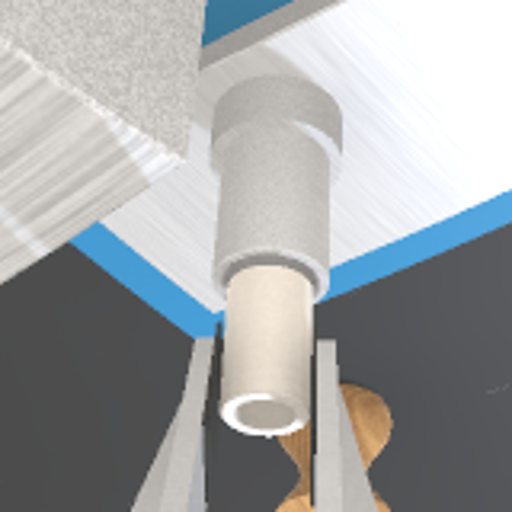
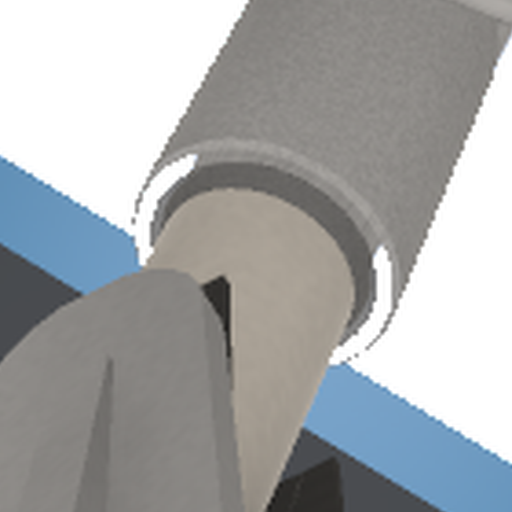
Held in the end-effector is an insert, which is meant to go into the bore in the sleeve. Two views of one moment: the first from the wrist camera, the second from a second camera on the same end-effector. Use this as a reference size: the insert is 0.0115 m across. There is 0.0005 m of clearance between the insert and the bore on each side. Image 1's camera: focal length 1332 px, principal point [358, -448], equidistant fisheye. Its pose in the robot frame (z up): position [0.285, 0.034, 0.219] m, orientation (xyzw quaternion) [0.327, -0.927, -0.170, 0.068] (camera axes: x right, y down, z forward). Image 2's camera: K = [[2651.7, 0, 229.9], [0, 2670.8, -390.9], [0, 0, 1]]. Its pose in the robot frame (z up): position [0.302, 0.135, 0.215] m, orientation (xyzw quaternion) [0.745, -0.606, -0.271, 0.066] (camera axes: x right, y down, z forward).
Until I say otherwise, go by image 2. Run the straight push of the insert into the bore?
Yes. It's lined up and straight, so push it straight in.
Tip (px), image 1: [270, 290]
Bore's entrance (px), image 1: [270, 284]
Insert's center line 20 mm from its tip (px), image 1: [265, 408]
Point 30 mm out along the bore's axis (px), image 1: [263, 466]
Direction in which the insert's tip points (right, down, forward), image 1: [-0.02, -0.36, 0.93]
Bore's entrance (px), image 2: [262, 261]
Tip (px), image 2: [256, 273]
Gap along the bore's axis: 1.1 mm
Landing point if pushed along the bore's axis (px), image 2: [262, 261]
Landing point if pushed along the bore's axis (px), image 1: [270, 284]
